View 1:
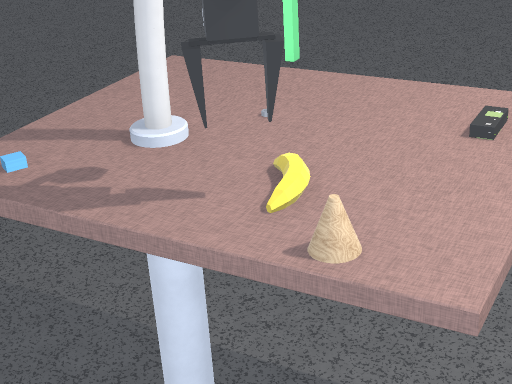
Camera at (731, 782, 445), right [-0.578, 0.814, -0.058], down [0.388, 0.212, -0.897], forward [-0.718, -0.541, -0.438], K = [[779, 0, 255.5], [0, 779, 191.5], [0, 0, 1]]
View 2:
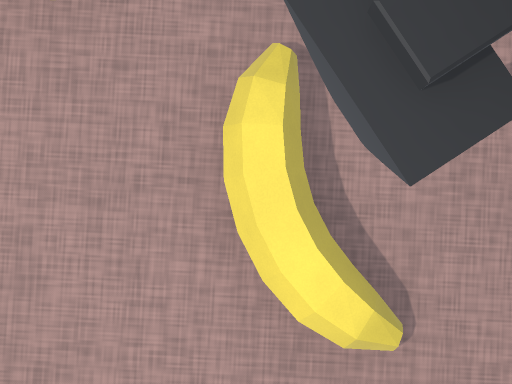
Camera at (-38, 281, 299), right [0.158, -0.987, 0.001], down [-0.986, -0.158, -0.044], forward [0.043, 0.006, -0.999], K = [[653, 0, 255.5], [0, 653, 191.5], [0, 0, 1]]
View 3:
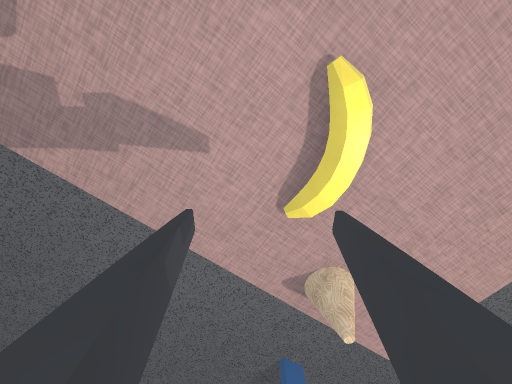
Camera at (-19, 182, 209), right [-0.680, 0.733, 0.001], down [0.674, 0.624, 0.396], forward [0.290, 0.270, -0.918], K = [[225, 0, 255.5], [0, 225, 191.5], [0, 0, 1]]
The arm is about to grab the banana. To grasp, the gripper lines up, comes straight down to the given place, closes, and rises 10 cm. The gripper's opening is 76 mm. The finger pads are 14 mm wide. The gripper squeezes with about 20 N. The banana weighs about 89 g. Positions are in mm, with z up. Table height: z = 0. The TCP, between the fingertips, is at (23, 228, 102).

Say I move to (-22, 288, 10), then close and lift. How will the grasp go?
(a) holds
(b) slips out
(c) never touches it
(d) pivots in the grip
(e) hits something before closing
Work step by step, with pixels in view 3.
Open fingertips: (300, 176) and (381, 176)
Their height above the table: 10 mm
Way in: clear.
The fingers overlap it by 21 mm from their tips.
Width at the pads: 40 mm
Once gripped, the pads press on it about 10° from head-on.
Weight: about 89 g
Center of mass: (335, 155), 21 mm horizontally from the middle of where it's gripped
The pads can hold that.
Answer: a

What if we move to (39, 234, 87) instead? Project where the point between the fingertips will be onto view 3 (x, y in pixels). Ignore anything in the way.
(254, 229)

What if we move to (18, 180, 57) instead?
(214, 138)

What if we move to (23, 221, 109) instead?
(254, 219)

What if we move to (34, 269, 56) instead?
(290, 229)
